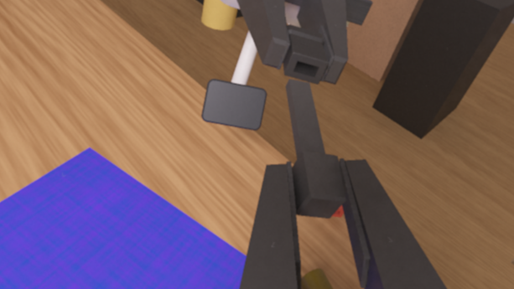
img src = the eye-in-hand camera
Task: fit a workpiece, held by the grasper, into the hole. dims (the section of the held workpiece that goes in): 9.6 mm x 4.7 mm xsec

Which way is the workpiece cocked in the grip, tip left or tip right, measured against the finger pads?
Left
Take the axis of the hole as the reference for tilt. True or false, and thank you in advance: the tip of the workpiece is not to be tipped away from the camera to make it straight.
False
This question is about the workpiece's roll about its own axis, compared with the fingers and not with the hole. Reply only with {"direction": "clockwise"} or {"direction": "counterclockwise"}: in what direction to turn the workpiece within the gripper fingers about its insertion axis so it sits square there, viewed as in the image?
{"direction": "counterclockwise"}
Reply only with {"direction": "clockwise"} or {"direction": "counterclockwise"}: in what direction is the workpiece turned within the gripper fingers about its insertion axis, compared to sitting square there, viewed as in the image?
{"direction": "clockwise"}
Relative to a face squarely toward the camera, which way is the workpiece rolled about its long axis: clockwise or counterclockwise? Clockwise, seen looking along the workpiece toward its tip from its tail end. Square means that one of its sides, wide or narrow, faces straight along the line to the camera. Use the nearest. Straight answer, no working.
Clockwise
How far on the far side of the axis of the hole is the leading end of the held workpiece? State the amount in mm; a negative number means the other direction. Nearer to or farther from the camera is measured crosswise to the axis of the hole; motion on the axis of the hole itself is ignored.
0
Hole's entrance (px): (306, 69)
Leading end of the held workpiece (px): (297, 84)
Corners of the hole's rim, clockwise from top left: (297, 60), (319, 67), (314, 77), (293, 71)
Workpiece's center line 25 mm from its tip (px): (305, 128)
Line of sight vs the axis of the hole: 30°
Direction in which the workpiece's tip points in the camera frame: [-0.06, -0.69, 0.72]
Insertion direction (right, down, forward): [0.00, -0.53, 0.85]
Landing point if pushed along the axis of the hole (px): (295, 71)
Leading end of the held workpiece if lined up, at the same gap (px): (308, 82)
